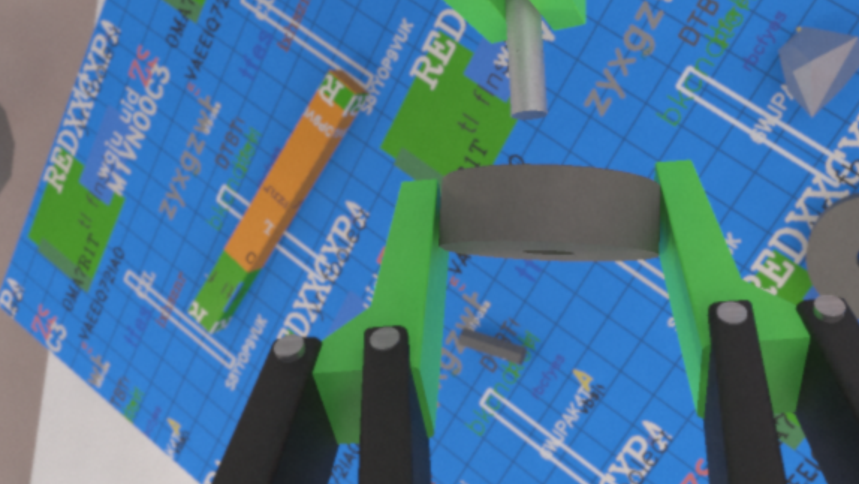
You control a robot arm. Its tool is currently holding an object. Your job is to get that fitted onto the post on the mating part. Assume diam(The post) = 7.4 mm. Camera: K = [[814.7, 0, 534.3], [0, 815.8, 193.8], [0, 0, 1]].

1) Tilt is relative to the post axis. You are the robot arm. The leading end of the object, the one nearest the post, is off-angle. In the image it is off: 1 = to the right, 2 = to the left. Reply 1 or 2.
1
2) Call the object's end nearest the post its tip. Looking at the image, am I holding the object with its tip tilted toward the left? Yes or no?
No
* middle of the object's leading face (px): [551, 184]
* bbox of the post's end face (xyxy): [511, 110, 547, 119]
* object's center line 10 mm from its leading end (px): [549, 234]
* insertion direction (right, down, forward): [-0.06, -0.99, 0.16]
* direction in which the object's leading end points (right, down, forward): [0.04, -0.99, 0.15]
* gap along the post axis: 14.4 mm
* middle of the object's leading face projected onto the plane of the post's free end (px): [546, 115]
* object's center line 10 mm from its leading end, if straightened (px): [554, 233]
